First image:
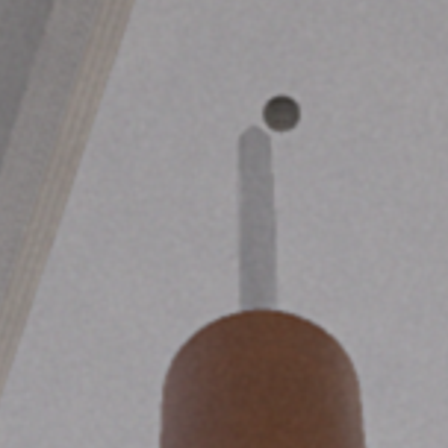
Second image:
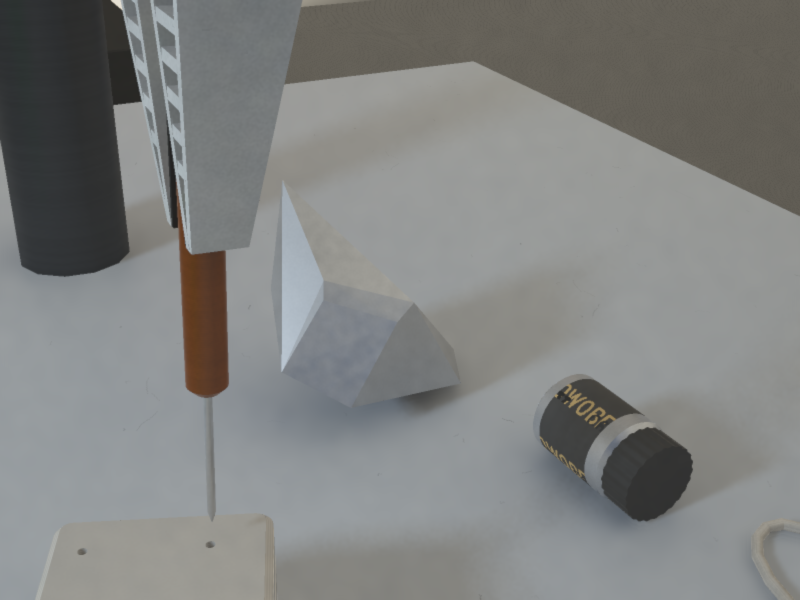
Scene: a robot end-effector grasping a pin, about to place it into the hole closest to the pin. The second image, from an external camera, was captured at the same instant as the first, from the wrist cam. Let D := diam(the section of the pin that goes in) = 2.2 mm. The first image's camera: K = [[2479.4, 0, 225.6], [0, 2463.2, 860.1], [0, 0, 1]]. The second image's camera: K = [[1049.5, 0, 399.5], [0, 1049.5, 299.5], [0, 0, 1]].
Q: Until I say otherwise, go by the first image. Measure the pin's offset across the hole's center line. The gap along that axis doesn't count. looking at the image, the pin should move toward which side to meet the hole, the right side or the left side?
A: the right side

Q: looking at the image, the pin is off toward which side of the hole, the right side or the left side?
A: the left side

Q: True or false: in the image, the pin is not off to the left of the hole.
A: False

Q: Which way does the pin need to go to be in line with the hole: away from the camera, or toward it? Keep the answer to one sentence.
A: It needs to go away from the camera.

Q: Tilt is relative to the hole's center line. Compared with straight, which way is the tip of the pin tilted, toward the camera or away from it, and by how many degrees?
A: Away from the camera, 3°

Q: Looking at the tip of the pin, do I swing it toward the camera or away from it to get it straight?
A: Toward

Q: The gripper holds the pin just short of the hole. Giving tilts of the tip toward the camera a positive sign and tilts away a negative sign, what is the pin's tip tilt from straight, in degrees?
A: -3°
